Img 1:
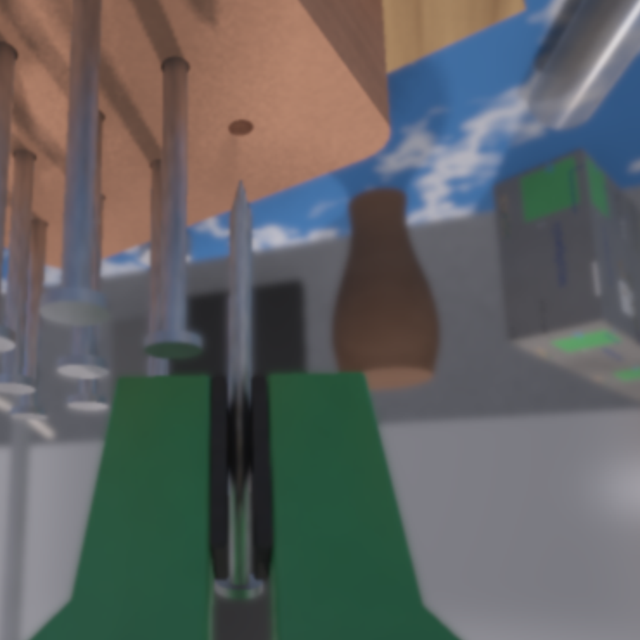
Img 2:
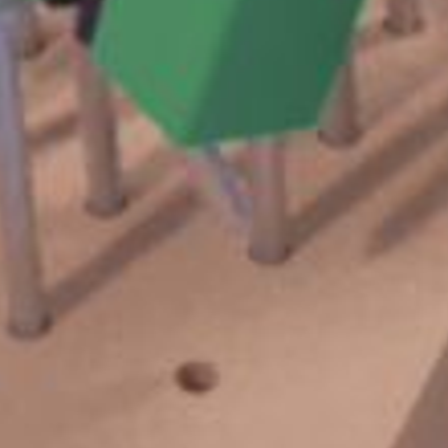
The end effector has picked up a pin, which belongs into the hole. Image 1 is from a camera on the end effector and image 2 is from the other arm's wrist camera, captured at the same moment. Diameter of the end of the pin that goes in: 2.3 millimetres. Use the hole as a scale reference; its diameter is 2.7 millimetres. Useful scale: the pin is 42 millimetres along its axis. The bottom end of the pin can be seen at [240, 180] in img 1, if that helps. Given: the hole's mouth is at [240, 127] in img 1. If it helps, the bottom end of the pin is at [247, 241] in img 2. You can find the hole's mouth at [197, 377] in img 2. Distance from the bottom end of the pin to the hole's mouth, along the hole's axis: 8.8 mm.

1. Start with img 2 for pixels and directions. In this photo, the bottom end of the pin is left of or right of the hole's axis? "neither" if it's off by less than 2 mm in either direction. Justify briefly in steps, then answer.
Leading end at [247, 241], hole at [197, 377]
Gap along the axis ≈ 8.8 mm
Pushed straight in, it lands at [255, 346]
Its miss has a component of 59.8 px right
Scale that way ≈ 16.73 px/mm
Offset = 59.8 / 16.73 = 3.6 mm
Answer: right
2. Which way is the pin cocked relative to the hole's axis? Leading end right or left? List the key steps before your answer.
Leading end at [247, 241]
10 mm back along its center line: [193, 143]
If it were straight, that would be at [239, 117]
The difference has a component of 47.5 px left
At about 17.51 px/mm, that's 47.5 / 17.51 = 2.7 mm
Its back end leans asin(2.7 / 10) = 16° that way, so its leading end points right
Answer: right
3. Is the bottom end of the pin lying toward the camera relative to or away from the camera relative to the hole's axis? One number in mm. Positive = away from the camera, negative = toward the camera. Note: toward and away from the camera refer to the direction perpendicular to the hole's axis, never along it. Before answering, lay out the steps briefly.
Img 2: leading end at [247, 241], hole at [197, 377]
Img 1: leading end at [240, 180], hole at [240, 127]
Let g be the gap along the axis, d the offset away from img 2's camera, and s the offset to the right in img 2
s ≈ 3.6 mm
In img 2 it looks 7.6 mm out along the axis: 0.68 g + 0.73 d - 0.01 s = 7.6
In img 1 it looks 4.7 mm out along the axis: 0.81 g - 0.3 d - 0.5 s = 4.7
Solving: g = 8.8 mm, d = 2.2 mm
Answer: 2.2
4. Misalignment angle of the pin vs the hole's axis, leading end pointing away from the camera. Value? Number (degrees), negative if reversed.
8
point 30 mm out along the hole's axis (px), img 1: [244, 400]
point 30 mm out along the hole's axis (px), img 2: [166, 0]
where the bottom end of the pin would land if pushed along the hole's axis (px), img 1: [239, 101]
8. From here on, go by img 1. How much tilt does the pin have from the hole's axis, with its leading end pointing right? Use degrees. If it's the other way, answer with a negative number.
1
